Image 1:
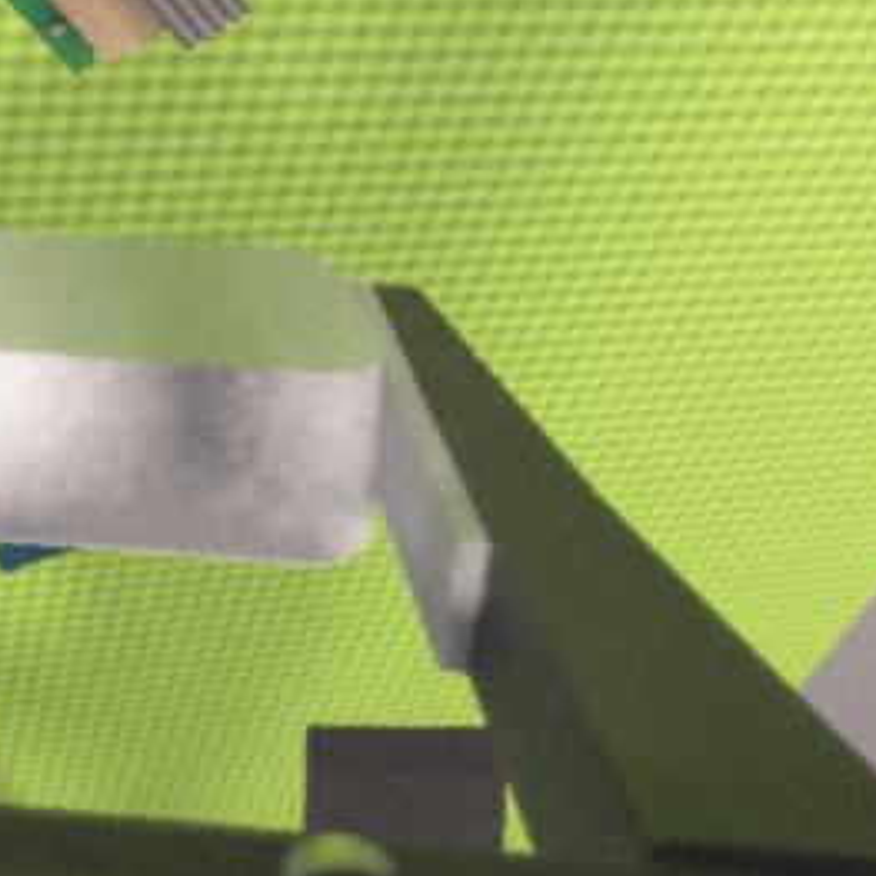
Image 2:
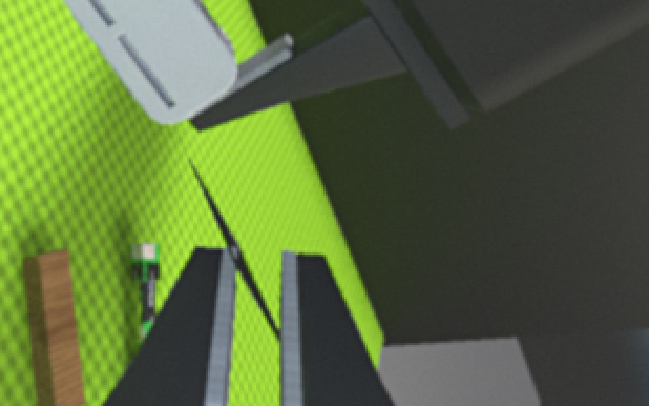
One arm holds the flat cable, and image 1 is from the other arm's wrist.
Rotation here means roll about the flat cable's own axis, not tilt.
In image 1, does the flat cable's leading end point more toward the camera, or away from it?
toward
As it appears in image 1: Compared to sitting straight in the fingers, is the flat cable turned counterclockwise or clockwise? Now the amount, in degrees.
30.5° clockwise
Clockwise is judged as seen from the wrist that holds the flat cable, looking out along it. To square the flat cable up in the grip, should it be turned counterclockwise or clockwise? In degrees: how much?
30.5° clockwise
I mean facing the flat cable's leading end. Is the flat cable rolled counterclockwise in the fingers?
no
